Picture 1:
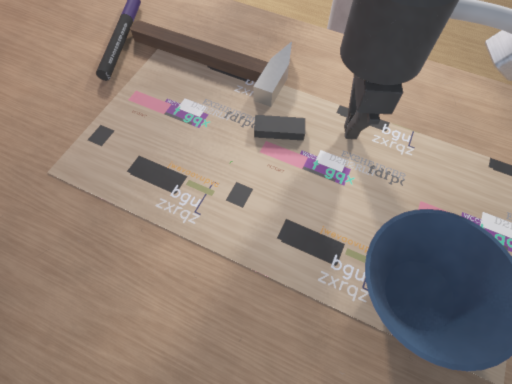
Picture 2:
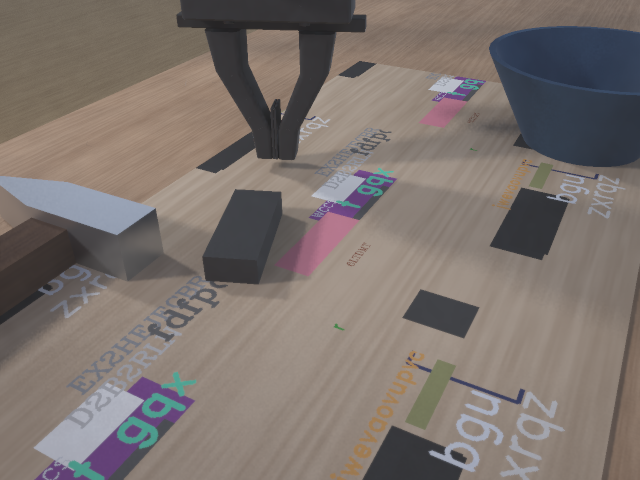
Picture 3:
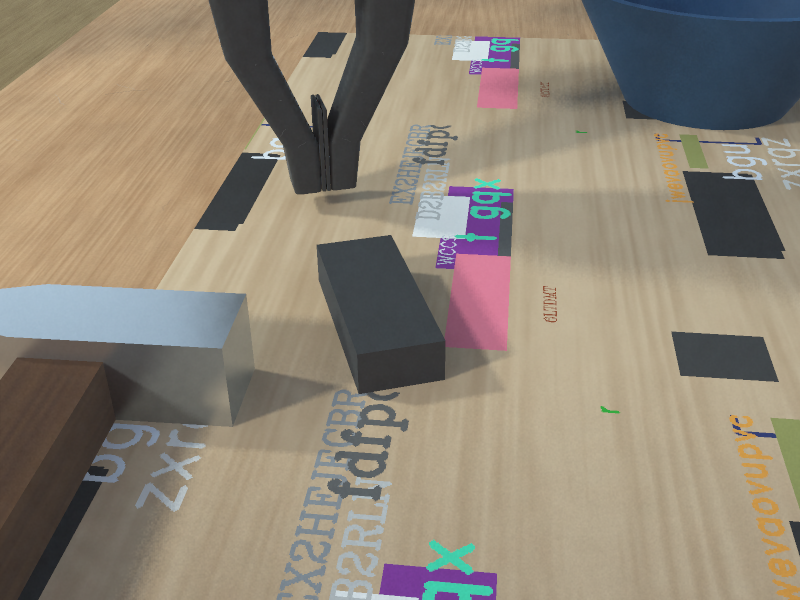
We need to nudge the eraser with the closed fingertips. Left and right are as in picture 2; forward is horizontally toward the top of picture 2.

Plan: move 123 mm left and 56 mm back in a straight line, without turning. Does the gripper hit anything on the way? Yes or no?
Yes
